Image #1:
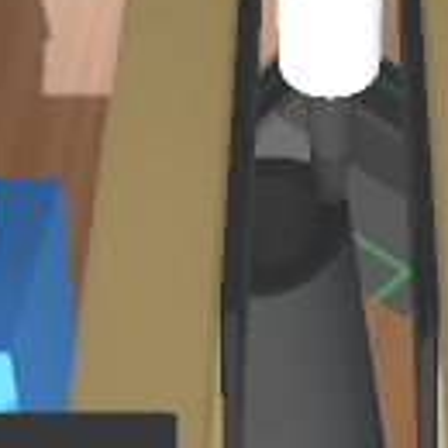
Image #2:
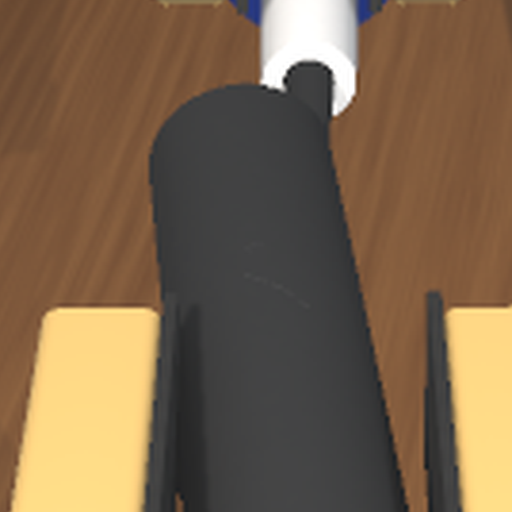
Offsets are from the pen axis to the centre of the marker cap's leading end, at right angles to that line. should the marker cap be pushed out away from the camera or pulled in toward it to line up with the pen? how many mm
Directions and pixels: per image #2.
pushed out away from the camera, 1 mm
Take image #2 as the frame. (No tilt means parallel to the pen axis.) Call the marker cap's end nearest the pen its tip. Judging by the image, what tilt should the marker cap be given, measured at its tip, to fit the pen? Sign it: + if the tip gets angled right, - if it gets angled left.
7°
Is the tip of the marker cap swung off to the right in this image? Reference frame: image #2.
No.
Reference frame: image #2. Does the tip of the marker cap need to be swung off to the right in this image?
Yes.
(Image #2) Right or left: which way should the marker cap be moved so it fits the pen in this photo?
right
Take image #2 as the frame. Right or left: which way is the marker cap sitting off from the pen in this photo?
left
